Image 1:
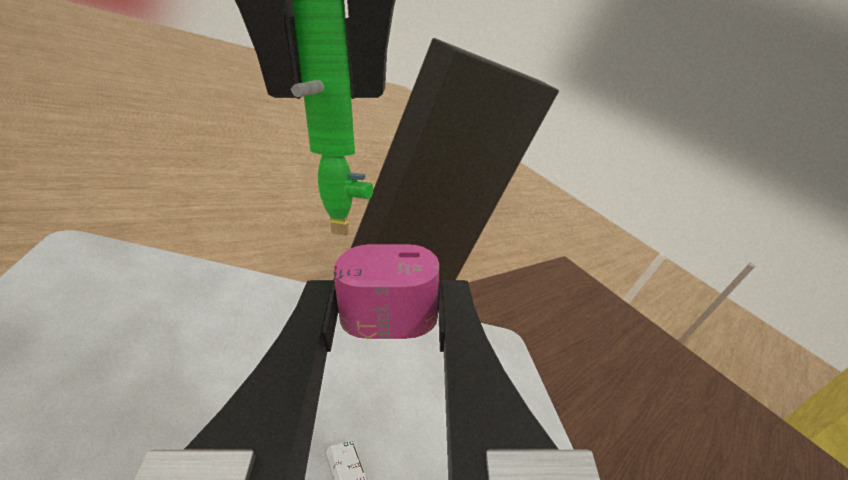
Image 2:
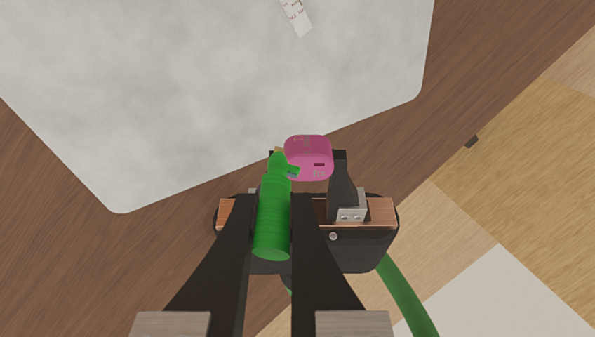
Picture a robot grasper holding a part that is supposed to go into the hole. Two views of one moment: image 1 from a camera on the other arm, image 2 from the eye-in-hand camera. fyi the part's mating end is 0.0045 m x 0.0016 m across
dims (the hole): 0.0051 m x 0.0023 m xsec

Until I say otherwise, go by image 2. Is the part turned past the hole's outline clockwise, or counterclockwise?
clockwise
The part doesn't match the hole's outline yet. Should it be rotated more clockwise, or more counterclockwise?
It should be rotated more counterclockwise.
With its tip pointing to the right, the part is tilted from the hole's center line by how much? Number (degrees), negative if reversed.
0
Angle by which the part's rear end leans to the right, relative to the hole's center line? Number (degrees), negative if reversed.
0
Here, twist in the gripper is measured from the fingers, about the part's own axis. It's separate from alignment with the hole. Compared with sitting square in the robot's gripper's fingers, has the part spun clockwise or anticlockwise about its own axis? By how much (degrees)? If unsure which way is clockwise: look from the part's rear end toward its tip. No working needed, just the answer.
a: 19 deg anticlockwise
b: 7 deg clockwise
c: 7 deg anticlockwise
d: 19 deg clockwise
d
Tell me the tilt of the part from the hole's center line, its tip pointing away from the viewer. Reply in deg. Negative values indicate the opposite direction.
3
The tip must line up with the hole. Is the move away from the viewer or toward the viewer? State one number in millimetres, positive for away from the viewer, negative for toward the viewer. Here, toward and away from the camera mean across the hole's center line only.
10.2
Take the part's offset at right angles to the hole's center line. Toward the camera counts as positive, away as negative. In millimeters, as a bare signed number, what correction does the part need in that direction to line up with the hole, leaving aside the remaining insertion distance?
-10.2
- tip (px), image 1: [340, 233]
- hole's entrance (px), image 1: [409, 254]
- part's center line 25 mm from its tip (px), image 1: [331, 137]
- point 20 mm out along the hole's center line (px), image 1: [407, 176]
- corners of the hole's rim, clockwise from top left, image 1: [398, 252], [419, 252], [419, 257], [398, 257]
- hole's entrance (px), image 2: [319, 164]
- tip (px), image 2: [279, 148]
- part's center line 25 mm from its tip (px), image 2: [276, 185]
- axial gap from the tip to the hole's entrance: 0.2 mm
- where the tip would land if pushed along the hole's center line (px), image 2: [279, 147]
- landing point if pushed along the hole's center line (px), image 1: [340, 234]
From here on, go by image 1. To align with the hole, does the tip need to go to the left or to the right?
right
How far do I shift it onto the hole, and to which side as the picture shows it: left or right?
16.7 mm to the right
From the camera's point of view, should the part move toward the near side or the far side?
Toward the near side.
